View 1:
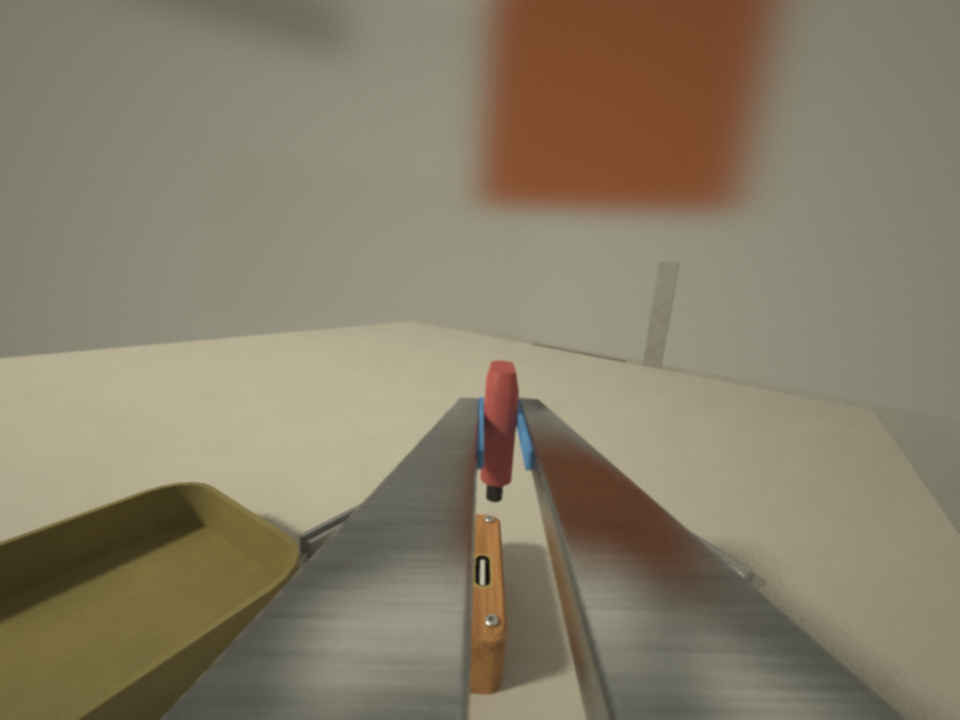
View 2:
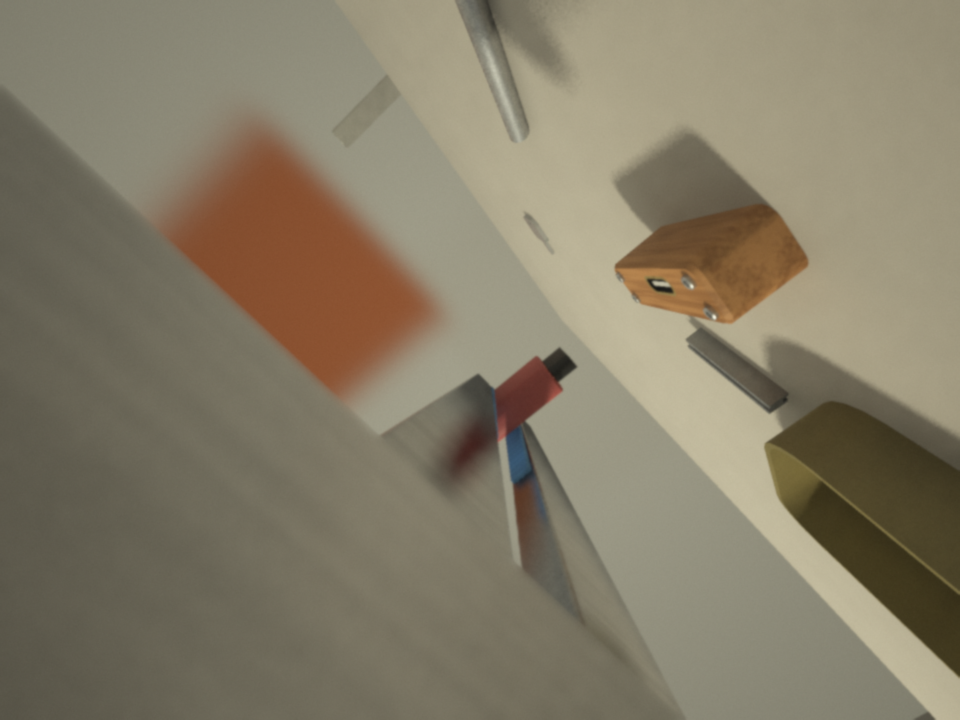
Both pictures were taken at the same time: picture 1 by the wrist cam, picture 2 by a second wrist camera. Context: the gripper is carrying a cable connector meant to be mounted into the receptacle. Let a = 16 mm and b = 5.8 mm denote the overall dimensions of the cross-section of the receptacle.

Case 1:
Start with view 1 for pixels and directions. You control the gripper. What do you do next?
Move the cable connector 1.7 mm to the left and 3.2 mm away from the viewer. Then slide it straight in.
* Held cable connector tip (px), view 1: (493, 489)
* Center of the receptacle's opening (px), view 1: (482, 570)
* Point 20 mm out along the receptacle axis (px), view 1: (486, 524)
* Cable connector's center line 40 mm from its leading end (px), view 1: (501, 381)
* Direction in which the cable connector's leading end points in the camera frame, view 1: [-0.06, 0.97, 0.23]
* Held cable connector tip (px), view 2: (568, 356)
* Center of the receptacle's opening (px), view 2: (659, 285)
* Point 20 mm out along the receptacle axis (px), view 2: (608, 325)
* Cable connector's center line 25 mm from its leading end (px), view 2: (509, 404)
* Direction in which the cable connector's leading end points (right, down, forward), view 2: [0.76, -0.64, -0.15]
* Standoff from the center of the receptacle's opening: 36.4 mm
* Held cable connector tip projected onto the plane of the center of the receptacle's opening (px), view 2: (661, 282)
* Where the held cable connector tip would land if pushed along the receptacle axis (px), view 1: (486, 576)
